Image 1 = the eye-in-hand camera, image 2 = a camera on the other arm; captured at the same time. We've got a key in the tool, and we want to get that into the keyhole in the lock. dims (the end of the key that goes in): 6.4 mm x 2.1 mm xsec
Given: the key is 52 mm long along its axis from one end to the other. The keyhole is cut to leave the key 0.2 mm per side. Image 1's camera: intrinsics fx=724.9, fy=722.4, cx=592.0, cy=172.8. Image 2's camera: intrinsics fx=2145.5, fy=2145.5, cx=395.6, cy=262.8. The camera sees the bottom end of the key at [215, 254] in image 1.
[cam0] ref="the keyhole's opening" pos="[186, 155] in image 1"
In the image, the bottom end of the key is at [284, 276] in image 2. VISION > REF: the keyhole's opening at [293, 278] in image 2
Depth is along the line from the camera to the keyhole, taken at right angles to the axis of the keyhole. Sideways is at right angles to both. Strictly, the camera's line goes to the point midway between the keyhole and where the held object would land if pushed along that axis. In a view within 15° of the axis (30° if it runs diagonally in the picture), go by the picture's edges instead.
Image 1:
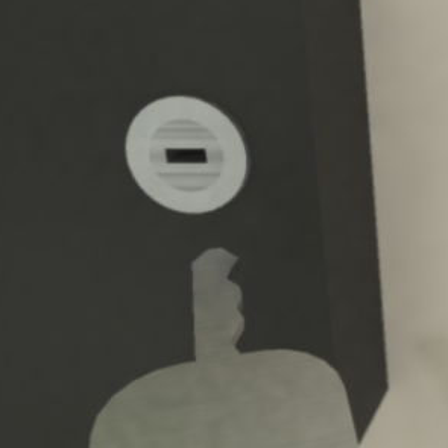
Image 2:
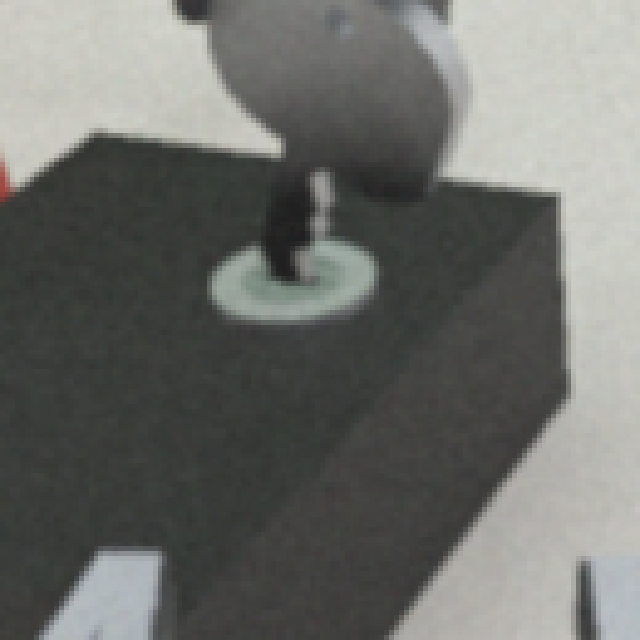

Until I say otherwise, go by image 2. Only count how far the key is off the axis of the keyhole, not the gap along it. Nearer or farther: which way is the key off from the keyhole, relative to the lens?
Nearer
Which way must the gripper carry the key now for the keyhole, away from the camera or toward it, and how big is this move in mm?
Away from the camera, 15.9 mm.
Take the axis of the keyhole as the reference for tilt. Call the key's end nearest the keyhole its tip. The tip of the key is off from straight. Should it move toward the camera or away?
toward
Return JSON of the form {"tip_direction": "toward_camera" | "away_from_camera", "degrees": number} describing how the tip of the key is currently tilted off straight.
{"tip_direction": "away_from_camera", "degrees": 31.3}
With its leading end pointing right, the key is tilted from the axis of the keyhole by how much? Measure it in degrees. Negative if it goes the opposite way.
-10.8
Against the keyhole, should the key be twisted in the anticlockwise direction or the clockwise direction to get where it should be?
anticlockwise
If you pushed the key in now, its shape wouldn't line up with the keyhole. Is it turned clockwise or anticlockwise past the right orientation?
It's turned clockwise past it.
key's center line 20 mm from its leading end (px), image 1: [221, 341]
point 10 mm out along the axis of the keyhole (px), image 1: [150, 169]
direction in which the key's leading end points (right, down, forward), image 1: [-0.43, -0.52, 0.74]
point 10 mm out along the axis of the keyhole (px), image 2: [283, 203]
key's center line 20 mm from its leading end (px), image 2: [308, 174]
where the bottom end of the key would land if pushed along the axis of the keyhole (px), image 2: [292, 345]
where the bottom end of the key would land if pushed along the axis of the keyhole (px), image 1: [241, 236]
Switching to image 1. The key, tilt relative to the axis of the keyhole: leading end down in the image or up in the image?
up
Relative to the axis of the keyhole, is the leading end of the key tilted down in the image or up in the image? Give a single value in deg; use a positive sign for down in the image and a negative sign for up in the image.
-29.5
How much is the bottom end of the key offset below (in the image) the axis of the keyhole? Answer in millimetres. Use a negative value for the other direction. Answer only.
15.9
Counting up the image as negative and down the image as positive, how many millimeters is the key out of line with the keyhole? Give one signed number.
+15.9 mm
